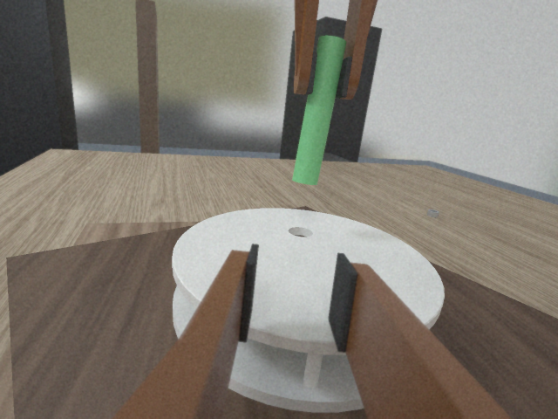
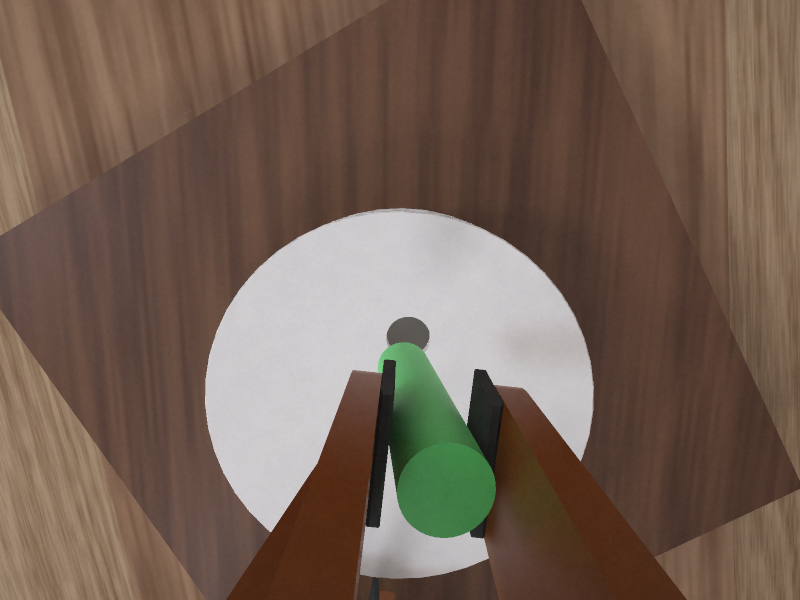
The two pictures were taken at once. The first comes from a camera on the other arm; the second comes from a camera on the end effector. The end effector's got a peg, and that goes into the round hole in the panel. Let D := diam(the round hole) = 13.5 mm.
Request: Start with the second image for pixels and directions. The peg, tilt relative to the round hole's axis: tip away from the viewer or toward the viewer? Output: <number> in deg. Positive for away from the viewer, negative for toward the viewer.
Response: 4

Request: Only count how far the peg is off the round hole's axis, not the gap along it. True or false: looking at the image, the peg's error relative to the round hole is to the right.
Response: False

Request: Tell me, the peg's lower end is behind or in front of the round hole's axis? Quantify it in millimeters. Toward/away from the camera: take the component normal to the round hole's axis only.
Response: 0.2 mm behind
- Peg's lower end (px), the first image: [304, 182]
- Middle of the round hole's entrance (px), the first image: [300, 231]
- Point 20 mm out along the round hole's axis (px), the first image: [305, 197]
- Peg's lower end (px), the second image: [403, 367]
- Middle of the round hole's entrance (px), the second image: [408, 338]
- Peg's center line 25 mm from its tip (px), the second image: [413, 396]
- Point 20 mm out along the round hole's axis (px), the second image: [408, 357]
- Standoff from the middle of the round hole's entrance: 28.0 mm
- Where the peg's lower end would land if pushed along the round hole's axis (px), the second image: [403, 338]
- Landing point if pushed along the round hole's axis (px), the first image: [298, 231]

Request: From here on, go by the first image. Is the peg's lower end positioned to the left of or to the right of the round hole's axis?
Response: Left

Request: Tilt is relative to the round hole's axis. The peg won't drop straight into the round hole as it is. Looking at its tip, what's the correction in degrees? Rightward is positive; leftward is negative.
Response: +3°

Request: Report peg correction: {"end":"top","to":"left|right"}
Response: {"end":"top","to":"left"}
